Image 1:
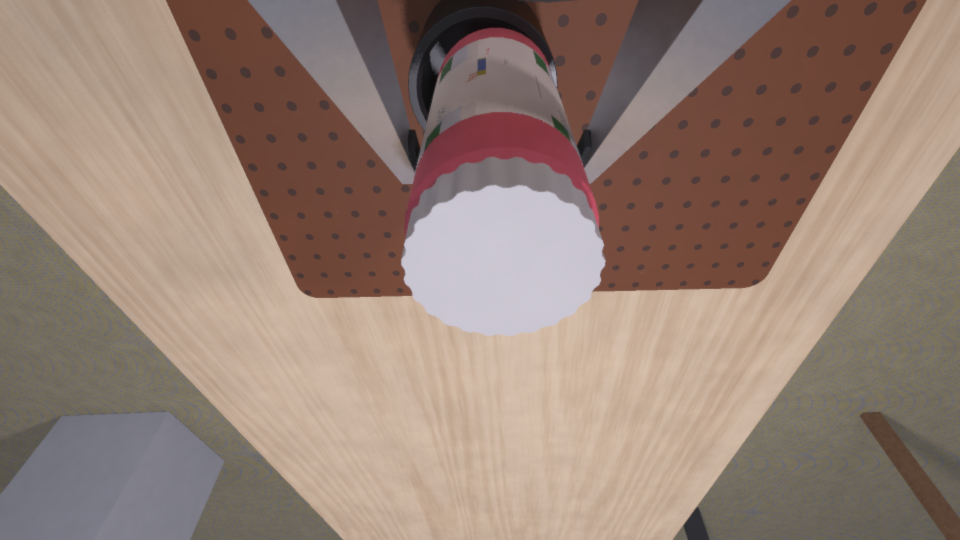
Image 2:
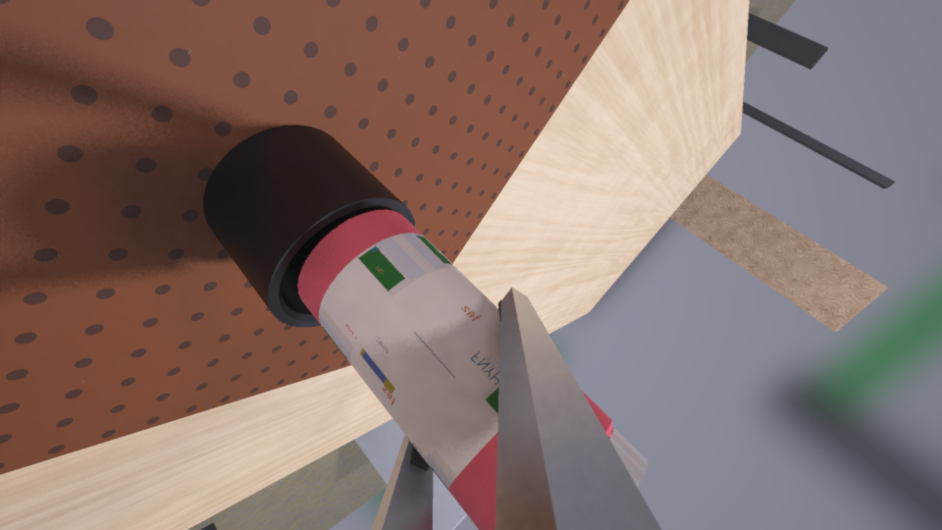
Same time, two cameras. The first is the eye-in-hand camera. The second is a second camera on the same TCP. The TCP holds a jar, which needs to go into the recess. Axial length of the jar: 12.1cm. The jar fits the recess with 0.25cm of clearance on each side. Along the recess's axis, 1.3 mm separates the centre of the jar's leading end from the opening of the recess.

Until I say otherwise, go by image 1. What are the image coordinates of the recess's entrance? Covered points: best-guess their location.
(482,92)

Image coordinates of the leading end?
(494,90)

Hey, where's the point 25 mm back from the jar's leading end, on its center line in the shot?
(495,112)

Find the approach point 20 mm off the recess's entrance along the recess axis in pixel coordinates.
(482,110)

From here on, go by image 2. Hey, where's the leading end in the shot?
(356,259)

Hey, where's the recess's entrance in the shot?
(350,267)

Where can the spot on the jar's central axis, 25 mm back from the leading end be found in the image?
(393,300)

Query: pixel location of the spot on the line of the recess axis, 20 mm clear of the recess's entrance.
(379,299)

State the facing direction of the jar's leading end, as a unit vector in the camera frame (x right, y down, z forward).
[-0.67, -0.64, 0.38]

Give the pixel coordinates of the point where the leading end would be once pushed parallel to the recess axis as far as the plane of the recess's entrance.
(354,257)

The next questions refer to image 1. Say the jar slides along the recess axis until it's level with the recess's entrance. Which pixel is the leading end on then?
(494,89)

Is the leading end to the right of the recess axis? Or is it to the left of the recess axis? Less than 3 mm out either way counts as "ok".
right

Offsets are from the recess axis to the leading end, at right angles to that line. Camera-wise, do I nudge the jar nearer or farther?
farther

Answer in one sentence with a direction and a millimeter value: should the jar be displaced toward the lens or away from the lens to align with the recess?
It should be displaced 1 mm away from the lens.

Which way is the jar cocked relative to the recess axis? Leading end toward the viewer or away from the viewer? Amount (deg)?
0 deg

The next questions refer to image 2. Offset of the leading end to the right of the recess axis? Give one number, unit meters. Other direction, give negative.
0.004

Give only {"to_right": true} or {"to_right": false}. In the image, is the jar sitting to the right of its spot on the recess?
{"to_right": true}
